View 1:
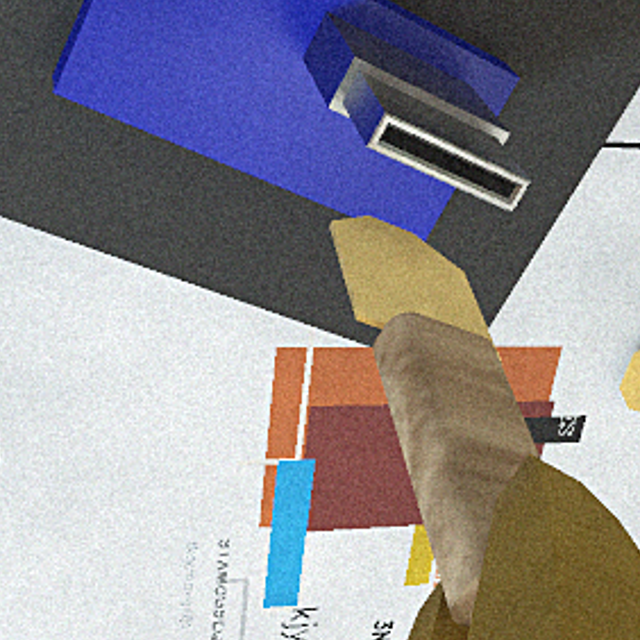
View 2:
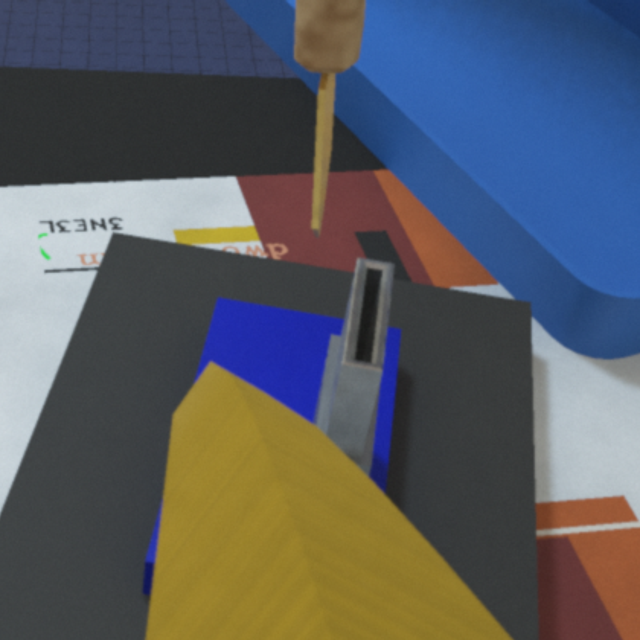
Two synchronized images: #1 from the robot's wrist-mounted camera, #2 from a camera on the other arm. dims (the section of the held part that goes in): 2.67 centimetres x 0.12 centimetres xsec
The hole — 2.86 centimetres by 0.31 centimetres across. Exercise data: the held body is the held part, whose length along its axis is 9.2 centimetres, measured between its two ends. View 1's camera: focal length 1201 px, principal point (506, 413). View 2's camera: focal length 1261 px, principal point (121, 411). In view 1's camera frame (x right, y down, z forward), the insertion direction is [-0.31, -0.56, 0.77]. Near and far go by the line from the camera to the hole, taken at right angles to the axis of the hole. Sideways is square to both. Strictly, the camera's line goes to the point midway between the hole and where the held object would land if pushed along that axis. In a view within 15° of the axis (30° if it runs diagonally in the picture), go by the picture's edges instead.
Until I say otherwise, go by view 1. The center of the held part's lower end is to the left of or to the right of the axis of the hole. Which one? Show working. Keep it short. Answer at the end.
Leading end at (390, 225), hole at (452, 165)
Gap along the axis ≈ 10.4 mm
Pushed straight in, it lands at (376, 200)
Its miss has a component of 82.5 px to the left
Scale that way ≈ 5.4 px/mm
Offset = 82.5 / 5.4 = 15.3 mm
Final answer: Left
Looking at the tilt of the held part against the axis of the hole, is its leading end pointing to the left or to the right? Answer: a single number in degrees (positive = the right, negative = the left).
5
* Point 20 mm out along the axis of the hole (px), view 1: (483, 212)
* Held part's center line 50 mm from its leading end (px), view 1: (454, 404)
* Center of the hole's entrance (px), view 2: (369, 310)
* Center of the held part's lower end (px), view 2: (319, 224)
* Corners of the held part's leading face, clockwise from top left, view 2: (320, 210), (323, 210), (319, 238), (316, 237)
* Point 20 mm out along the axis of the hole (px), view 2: (390, 220)
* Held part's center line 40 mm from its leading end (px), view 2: (330, 21)
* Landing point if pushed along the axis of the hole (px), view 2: (311, 268)
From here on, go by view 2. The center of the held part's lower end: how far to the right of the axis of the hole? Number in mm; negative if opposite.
-12.2
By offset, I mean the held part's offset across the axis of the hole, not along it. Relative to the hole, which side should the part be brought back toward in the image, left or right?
Right
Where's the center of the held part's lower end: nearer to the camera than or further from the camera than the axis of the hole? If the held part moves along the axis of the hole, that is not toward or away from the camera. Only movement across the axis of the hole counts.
Further
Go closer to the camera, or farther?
Closer.
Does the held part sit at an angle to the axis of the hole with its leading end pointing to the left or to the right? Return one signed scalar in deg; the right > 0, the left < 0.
6
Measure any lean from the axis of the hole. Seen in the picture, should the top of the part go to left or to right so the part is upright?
right
